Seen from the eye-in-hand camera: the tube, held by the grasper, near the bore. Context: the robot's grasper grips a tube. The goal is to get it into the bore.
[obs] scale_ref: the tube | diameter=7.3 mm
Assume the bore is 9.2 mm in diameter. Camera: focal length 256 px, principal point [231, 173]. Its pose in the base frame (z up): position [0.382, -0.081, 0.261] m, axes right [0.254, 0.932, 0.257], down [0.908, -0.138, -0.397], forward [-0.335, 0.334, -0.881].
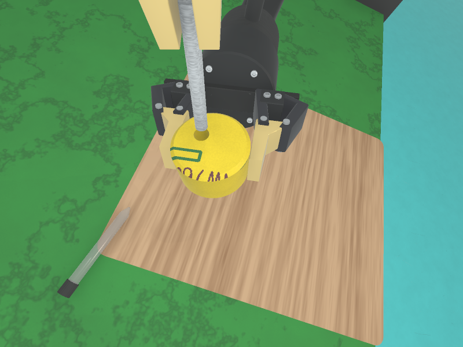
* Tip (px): [201, 126]
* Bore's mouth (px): [201, 134]
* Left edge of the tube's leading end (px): [195, 127]
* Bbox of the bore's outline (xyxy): [193, 127, 209, 140]
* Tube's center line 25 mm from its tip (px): [197, 93]
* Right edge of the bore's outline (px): [209, 132]
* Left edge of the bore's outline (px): [193, 135]
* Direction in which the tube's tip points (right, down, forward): [-0.03, 0.51, 0.86]
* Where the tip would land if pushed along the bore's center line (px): [202, 129]
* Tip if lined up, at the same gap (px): [200, 131]
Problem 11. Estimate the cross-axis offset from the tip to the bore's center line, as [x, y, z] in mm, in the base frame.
[3.3, -1.1, 0.0]
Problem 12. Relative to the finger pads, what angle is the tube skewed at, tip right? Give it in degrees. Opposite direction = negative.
-2
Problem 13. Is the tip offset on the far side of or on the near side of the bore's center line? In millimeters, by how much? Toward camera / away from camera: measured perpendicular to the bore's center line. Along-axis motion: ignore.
3.4 mm to the far side
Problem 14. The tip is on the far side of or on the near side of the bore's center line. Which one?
Far side
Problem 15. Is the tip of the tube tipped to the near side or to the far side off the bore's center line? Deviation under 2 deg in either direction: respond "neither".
Near side
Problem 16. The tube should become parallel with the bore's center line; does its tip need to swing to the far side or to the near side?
Far side
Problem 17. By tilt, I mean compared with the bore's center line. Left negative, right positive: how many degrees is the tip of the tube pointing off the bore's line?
-4°
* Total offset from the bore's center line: 3.5 mm
